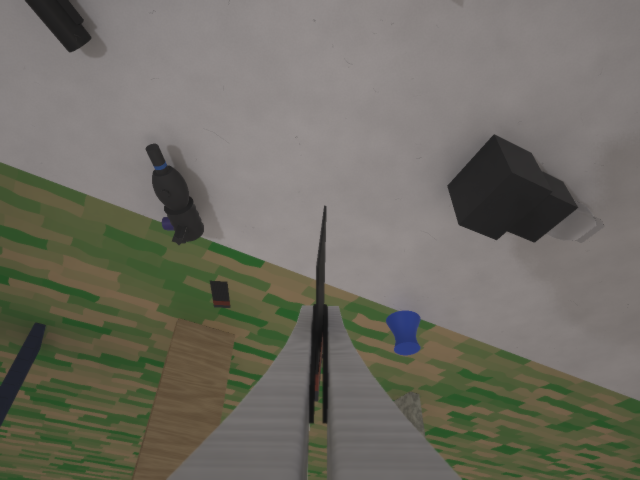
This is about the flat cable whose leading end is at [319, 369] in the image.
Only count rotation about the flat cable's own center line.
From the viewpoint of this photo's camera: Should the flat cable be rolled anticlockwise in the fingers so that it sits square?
Yes
